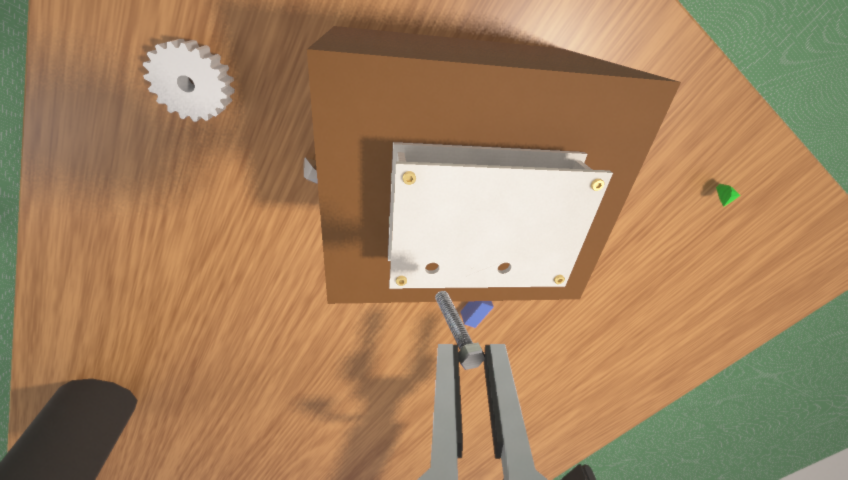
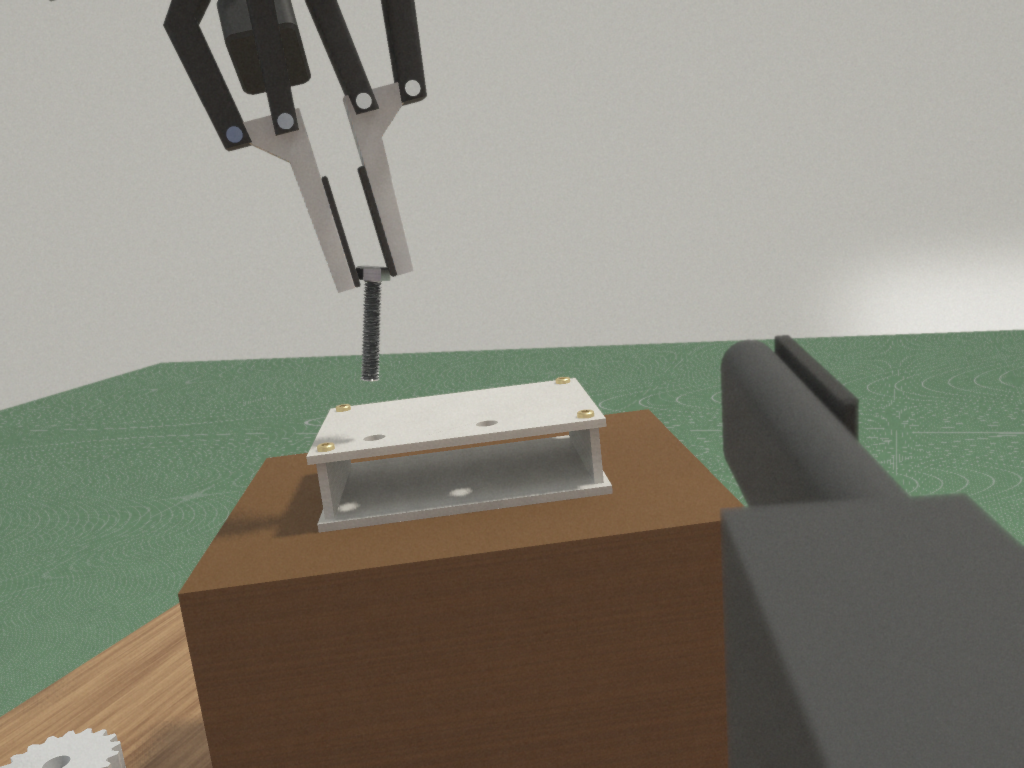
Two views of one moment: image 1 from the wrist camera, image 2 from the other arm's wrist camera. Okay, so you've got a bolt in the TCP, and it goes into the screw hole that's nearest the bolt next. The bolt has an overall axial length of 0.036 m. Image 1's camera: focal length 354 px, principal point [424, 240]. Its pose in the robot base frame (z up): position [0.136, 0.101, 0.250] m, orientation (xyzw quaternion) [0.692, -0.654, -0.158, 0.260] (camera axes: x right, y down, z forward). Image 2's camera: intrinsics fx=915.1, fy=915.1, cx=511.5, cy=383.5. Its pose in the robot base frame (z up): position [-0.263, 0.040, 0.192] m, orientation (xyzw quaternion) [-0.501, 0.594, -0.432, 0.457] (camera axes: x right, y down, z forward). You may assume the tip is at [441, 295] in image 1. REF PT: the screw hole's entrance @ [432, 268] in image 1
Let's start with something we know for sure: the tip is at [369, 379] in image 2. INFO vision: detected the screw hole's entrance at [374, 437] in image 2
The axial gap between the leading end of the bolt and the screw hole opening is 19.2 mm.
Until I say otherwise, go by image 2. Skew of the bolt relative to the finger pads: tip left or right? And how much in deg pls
19 deg left

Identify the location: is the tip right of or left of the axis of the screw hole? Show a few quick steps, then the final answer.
Tip at [369, 379], screw hole at [374, 437]
Gap along the axis ≈ 19.2 mm
Pushed straight in, it lands at [378, 437]
Its miss has a component of 4.1 px right
Scale that way ≈ 3.11 px/mm
Offset = 4.1 / 3.11 = 1.3 mm
=> right

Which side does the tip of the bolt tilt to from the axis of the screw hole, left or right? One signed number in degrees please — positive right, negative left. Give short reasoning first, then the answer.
Tip at [369, 379]
30 mm back along its center line: [372, 286]
If it were straight, that would be at [356, 287]
The difference has a component of 16.5 px right
At about 3.21 px/mm, that's 16.5 / 3.21 = 5.1 mm
Its rear end leans asin(5.1 / 30) = 10° that way, so its tip points left
=> -10
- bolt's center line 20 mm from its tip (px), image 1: [457, 328]
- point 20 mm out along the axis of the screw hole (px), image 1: [438, 297]
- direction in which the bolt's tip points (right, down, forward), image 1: [-0.29, -0.54, 0.79]
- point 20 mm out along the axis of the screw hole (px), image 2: [365, 378]
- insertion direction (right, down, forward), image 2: [0.11, 0.97, 0.21]
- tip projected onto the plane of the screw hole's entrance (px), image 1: [435, 268]
